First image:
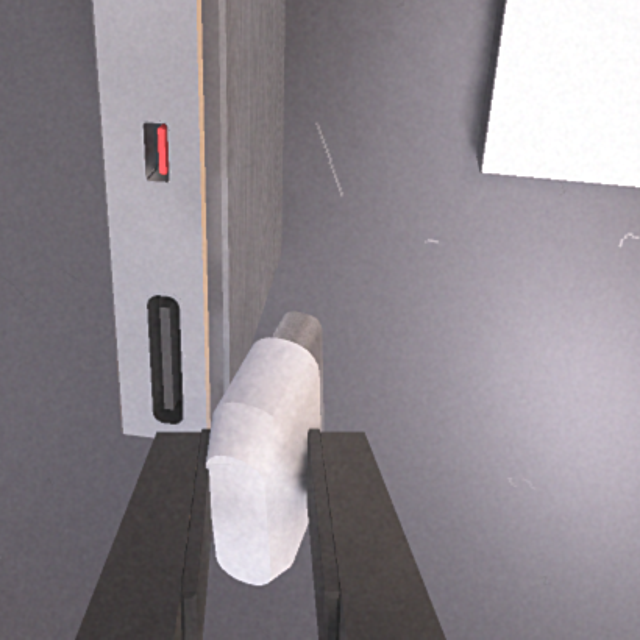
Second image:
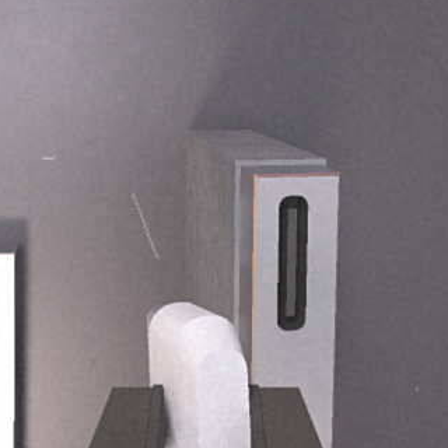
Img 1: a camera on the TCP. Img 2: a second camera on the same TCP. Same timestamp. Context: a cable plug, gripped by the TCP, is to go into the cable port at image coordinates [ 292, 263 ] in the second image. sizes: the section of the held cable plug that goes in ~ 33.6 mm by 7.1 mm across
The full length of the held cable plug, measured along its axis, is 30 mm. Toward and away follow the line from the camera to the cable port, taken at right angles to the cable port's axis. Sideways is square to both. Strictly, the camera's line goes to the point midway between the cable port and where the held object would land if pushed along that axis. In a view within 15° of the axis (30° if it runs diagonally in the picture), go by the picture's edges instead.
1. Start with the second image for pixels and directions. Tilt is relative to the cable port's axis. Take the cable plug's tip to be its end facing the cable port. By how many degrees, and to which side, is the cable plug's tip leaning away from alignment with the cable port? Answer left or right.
15 degrees, left
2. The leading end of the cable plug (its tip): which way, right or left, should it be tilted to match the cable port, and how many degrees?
Right, 15°
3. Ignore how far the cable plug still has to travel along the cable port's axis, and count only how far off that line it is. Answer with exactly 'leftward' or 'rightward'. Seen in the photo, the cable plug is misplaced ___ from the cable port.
leftward
